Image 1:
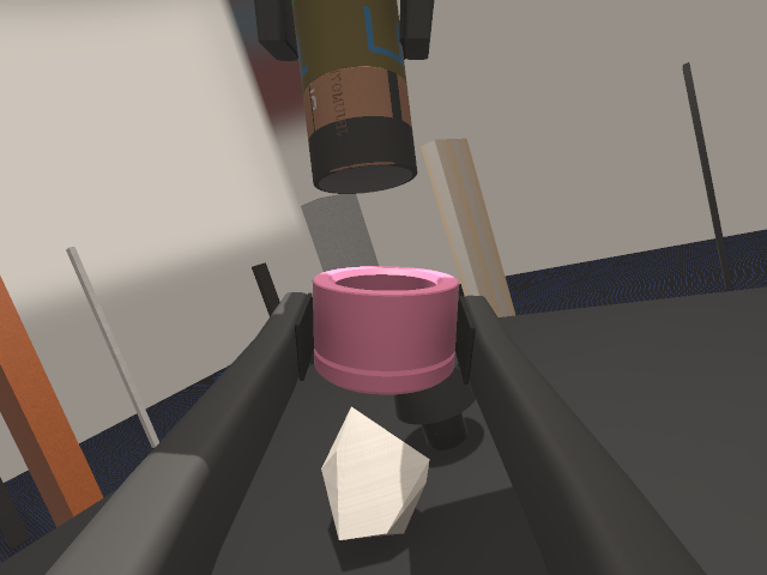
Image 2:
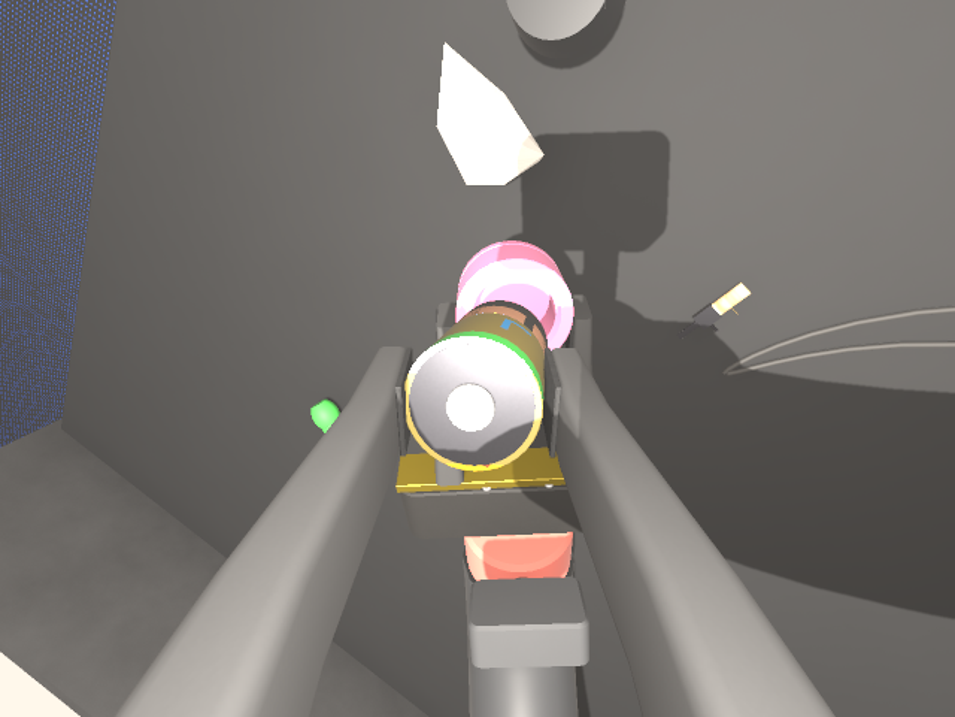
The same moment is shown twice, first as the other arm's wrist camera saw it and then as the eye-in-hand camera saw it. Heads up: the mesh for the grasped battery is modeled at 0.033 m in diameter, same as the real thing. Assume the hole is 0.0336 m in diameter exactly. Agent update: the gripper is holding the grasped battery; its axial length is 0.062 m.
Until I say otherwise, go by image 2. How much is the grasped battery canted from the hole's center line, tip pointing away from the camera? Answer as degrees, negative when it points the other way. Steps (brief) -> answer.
Tip at (500, 347)
50 mm back along its center line: (478, 392)
If it were straight, that would be at (506, 430)
The difference has a component of 38.1 px closer to the camera
At about 3.33 px/mm, that's 38.1 / 3.33 = 11.4 mm
Its back end leans asin(11.4 / 50) = 13° that way, so its tip points farther from the camera
=> +13
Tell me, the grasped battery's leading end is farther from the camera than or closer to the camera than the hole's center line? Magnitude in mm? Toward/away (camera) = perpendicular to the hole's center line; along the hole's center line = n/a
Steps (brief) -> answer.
Image 2: tip at (500, 347), hole at (514, 316)
Image 1: tip at (365, 181), hole at (385, 278)
Let g be the gap along the axis, d the offset away from image 2's camera, and s the offset to the right in image 2
s ≈ -6.7 mm
In image 2 it looks 9.6 mm out along the axis: 0.38 g + 0.92 d + 0.04 s = 9.6
In image 1 it looks 30.6 mm out along the axis: 0.98 g - 0.19 d + 0.01 s = 30.6
Solving: g = 30.9 mm, d = -2.0 mm
=> Closer, 2.0 mm
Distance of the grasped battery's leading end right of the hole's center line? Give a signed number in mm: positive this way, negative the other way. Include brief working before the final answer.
Tip at (500, 347), hole at (514, 316)
Gap along the axis ≈ 30.9 mm
Pushed straight in, it lands at (497, 314)
Its miss has a component of 16.7 px left
Scale that way ≈ 2.49 px/mm
Offset = 16.7 / 2.49 = 6.7 mm
=> -6.7
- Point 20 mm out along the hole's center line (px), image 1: (386, 216)
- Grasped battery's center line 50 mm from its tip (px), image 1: (347, 25)
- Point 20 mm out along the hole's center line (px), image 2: (517, 337)
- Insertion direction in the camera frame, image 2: [0.00, -0.45, 0.89]
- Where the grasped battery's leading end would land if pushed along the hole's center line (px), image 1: (365, 276)
